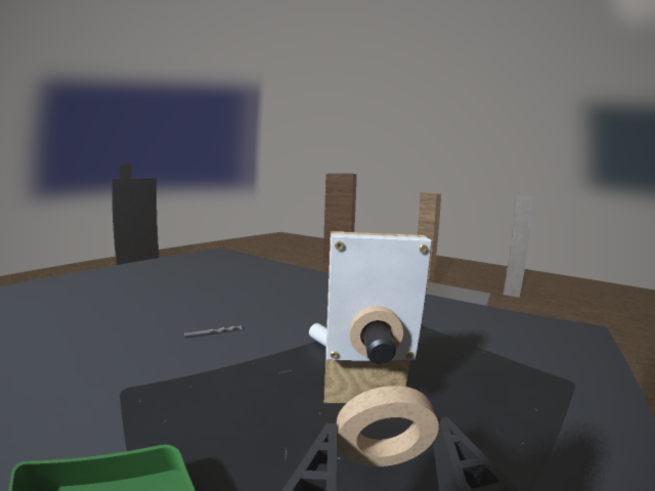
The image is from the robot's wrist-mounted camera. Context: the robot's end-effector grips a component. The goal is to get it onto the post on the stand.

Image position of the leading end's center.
[385, 421]
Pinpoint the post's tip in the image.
[382, 353]
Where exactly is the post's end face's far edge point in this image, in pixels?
[384, 362]
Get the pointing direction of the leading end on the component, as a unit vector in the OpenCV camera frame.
[0.02, -0.22, 0.98]
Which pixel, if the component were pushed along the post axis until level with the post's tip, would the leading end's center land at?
[367, 336]
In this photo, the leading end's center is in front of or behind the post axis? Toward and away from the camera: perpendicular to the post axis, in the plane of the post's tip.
In front
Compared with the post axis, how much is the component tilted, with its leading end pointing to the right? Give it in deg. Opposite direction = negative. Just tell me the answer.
0
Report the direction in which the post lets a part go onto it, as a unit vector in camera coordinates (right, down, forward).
[0.02, -0.18, 0.98]
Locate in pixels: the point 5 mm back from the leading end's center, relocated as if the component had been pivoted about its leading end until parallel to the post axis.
[387, 430]
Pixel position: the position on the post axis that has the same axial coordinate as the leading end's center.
[405, 440]
